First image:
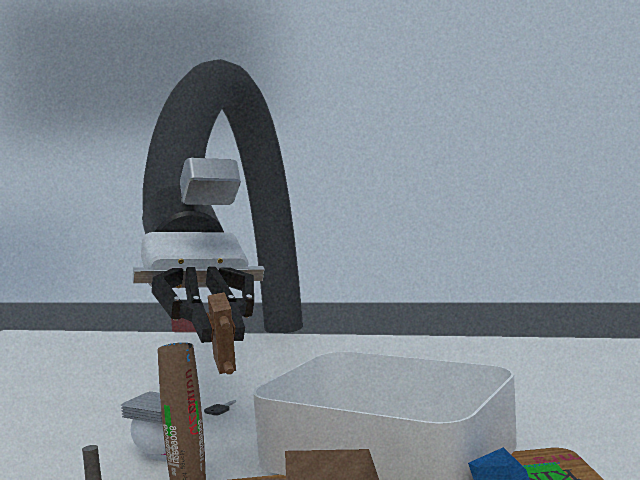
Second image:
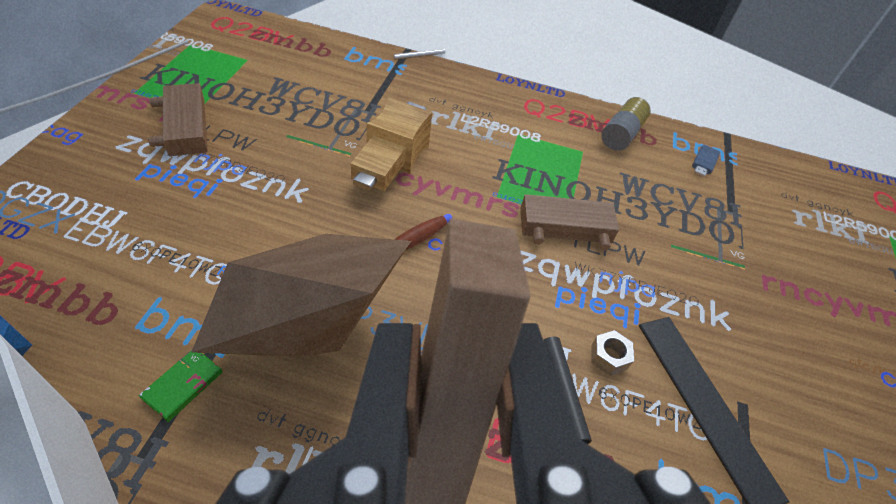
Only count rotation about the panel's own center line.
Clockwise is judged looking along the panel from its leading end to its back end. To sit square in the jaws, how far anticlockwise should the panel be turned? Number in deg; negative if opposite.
-10

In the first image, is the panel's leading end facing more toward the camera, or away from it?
toward

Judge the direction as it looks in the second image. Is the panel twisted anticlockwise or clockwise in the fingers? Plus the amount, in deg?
clockwise, 10°

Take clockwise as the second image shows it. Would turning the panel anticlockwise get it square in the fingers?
yes
